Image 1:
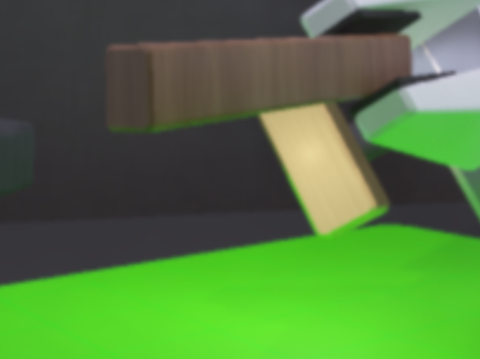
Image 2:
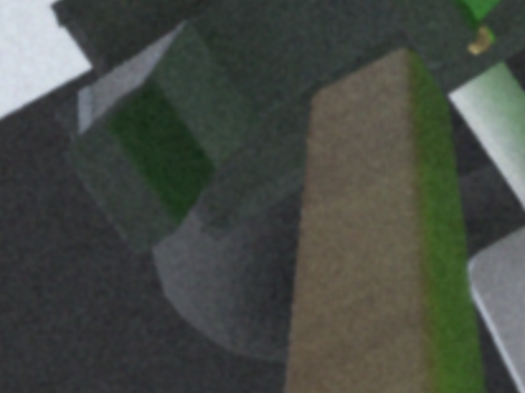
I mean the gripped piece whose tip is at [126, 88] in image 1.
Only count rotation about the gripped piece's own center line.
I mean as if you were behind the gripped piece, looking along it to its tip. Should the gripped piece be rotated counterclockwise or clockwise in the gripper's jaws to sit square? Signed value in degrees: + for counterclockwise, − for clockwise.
-29
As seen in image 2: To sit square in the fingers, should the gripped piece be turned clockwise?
yes
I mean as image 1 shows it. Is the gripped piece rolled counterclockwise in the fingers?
no
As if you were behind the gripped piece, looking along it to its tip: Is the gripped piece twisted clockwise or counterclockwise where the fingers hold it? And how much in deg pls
29 degrees counterclockwise
